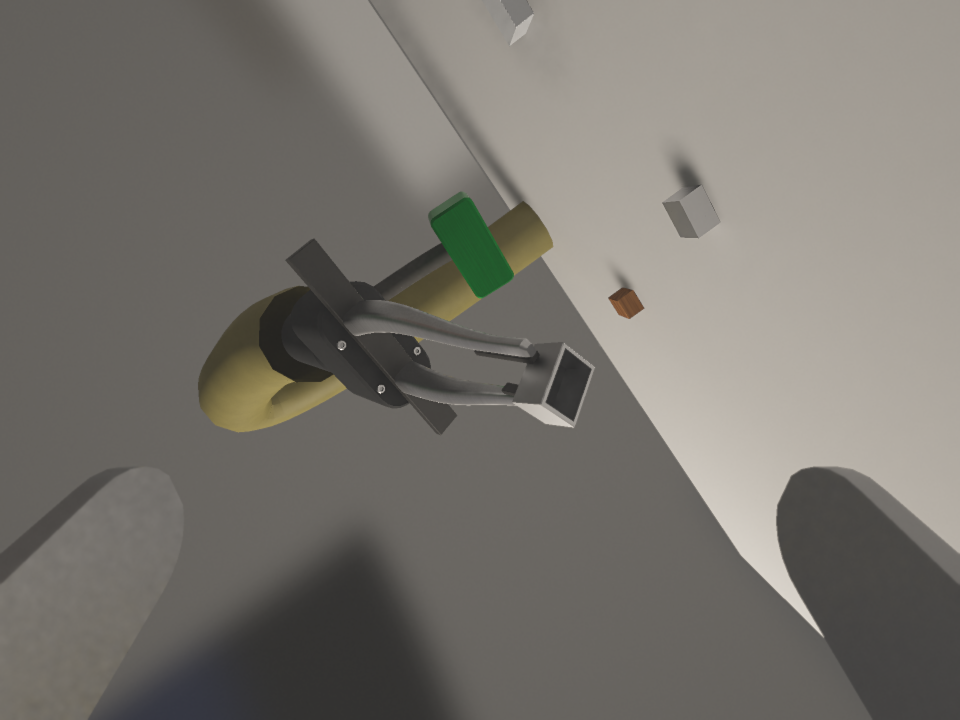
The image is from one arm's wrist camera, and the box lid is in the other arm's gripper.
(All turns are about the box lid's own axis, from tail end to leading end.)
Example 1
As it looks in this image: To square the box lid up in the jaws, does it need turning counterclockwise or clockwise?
Clockwise
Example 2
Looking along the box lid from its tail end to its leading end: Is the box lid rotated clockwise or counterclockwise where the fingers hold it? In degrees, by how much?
Clockwise, 17 degrees
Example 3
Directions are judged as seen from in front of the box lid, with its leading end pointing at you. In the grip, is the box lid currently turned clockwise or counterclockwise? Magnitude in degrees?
Counterclockwise, 17 degrees
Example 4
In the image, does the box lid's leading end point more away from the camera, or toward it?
Toward
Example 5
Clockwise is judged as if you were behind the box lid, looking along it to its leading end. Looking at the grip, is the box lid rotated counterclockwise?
No
